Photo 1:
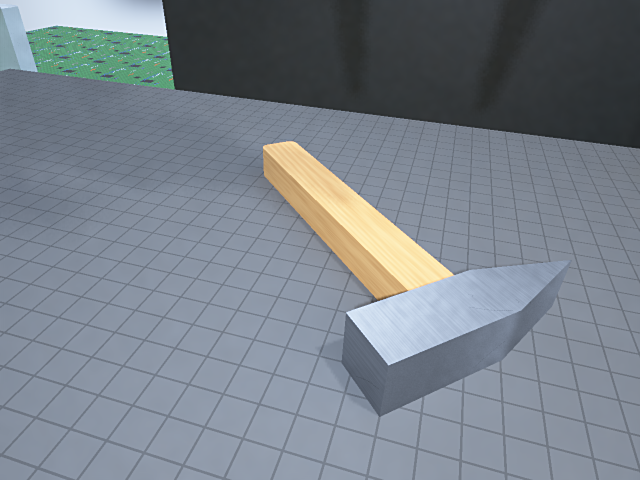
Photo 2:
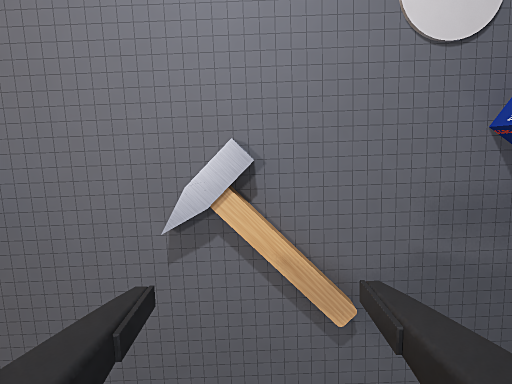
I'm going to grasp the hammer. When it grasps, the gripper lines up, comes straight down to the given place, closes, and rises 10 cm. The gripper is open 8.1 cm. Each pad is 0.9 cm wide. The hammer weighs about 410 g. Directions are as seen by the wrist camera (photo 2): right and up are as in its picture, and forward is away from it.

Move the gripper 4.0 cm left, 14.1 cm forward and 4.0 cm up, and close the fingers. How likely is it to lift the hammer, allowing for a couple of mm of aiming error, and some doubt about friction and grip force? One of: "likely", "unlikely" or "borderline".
borderline

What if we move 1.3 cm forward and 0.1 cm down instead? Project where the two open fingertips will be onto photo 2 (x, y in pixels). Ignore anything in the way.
(164, 288) and (349, 284)

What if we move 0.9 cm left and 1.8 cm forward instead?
(148, 282) and (326, 278)

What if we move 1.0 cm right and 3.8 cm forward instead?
(197, 271) and (354, 267)

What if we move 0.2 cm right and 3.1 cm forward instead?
(178, 275) and (342, 271)

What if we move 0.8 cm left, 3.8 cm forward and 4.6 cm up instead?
(163, 183) and (320, 179)

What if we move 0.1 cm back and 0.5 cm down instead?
(154, 309) and (360, 304)

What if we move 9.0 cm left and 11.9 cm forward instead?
(87, 245) and (192, 242)

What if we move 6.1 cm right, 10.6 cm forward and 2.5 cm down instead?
(284, 282) and (395, 279)
